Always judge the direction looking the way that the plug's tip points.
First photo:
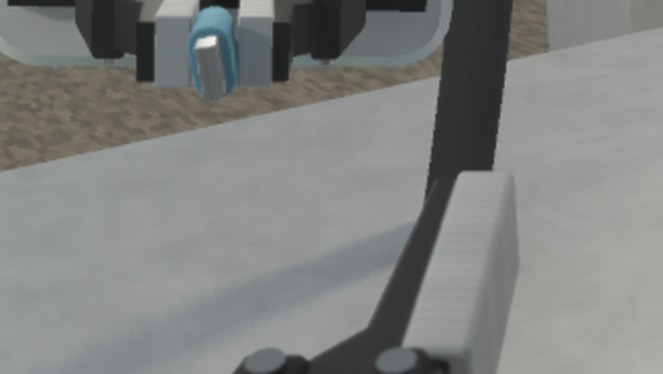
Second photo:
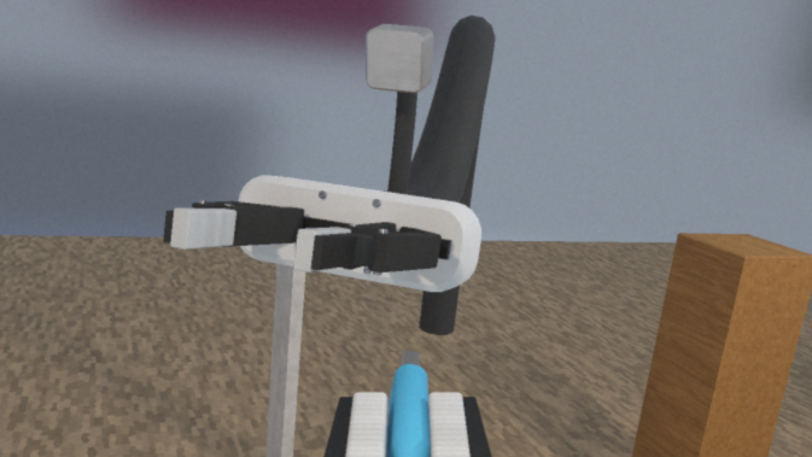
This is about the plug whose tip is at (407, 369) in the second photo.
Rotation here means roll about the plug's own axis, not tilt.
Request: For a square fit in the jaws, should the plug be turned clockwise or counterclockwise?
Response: counterclockwise
